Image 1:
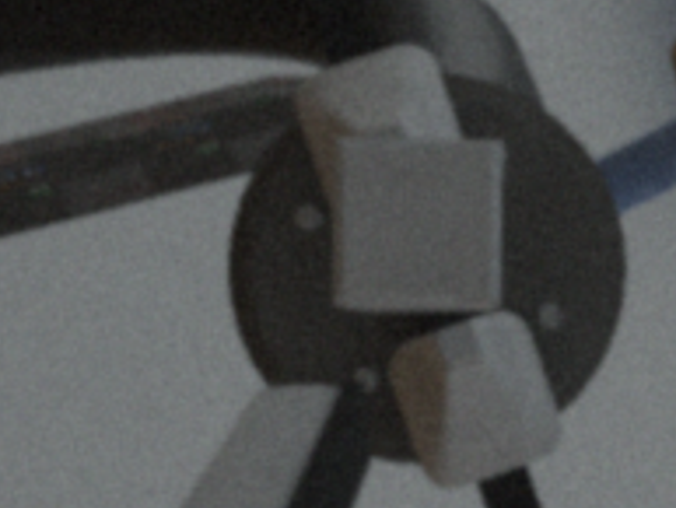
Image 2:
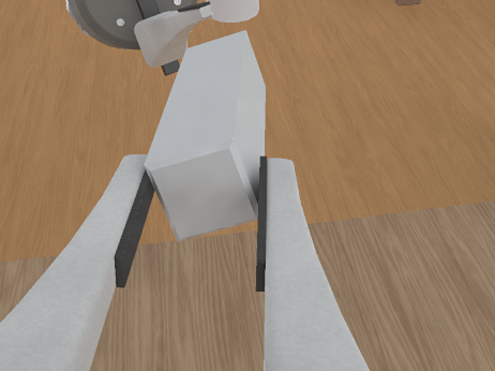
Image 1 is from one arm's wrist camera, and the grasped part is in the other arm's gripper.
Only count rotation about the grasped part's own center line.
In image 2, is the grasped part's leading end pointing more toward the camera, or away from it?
away

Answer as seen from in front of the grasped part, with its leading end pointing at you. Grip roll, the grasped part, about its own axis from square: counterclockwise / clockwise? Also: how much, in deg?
clockwise, 20°

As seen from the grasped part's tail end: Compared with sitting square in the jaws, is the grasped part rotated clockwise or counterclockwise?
counterclockwise
